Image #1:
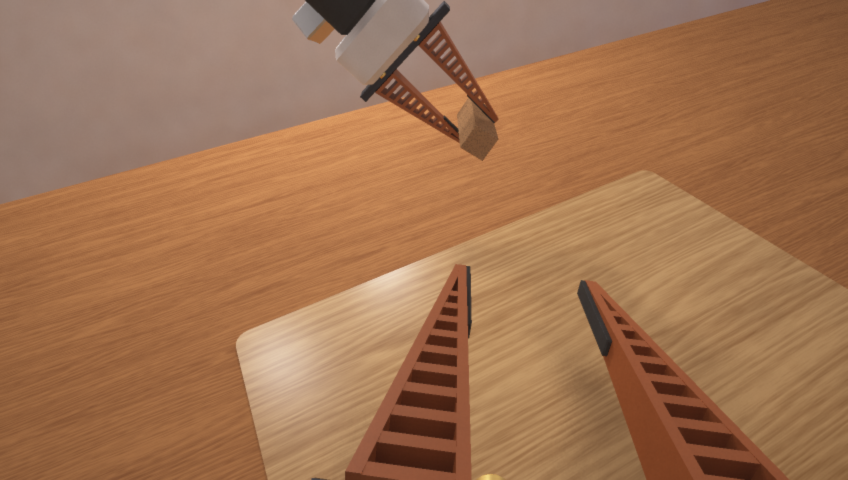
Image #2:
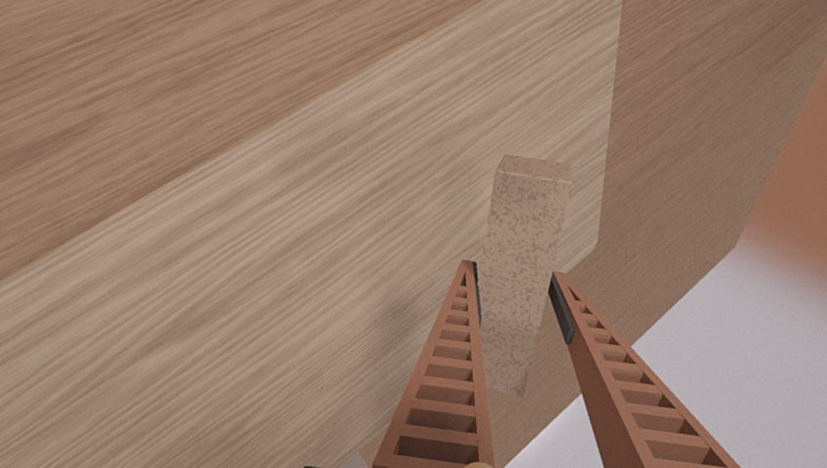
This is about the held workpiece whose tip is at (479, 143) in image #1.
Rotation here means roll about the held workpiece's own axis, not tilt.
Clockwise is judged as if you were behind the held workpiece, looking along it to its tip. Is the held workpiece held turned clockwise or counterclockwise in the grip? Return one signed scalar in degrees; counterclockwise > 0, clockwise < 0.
-13
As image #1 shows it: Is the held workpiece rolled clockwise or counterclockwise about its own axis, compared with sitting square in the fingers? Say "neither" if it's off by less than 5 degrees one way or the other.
counterclockwise
